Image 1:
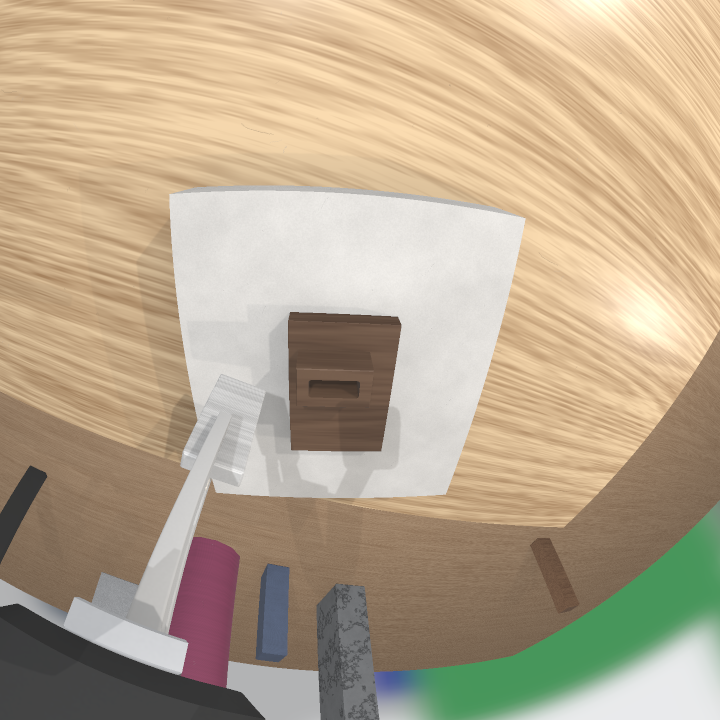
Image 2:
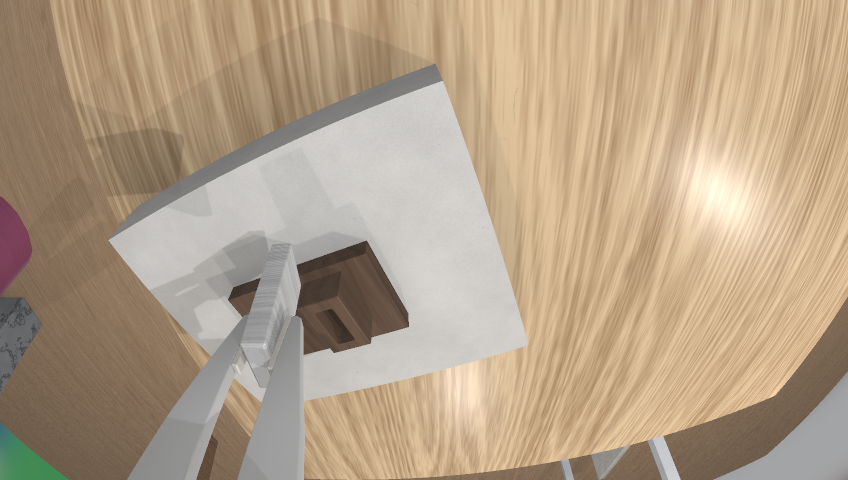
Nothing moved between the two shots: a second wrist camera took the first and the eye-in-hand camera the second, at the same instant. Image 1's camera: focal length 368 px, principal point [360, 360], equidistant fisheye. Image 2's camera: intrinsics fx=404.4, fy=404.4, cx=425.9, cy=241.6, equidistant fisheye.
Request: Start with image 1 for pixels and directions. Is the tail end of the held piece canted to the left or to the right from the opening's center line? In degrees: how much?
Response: 1 degree left

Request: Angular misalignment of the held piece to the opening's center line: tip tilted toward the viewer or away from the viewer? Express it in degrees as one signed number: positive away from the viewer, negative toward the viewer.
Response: 4

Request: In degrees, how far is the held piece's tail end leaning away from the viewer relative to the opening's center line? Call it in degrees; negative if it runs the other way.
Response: -4

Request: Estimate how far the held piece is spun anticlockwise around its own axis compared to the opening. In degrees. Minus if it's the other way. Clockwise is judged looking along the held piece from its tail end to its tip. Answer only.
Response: -20

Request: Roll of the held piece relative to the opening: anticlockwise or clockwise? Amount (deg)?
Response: 20 degrees clockwise

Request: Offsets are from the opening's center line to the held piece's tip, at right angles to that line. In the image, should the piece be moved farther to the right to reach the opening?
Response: Yes

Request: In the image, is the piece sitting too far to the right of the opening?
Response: No
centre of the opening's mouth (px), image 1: [334, 389]
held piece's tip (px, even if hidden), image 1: [241, 388]
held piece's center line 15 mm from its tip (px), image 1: [234, 406]
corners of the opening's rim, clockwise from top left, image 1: [308, 379], [360, 381], [358, 398], [308, 397]
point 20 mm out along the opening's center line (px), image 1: [335, 417]
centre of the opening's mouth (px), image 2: [335, 327]
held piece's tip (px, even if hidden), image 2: [287, 264]
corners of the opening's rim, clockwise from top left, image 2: [314, 313], [332, 308], [355, 339], [338, 344]
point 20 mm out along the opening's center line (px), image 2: [330, 360]
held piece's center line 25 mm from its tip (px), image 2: [276, 305]
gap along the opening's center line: 2 mm
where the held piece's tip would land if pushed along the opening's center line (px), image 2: [288, 261]
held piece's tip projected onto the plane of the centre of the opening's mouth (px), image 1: [242, 385]

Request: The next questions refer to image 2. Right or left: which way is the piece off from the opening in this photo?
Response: It's off to the left.

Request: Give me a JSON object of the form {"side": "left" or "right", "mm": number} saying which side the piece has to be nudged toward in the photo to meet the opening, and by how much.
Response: {"side": "right", "mm": 27}
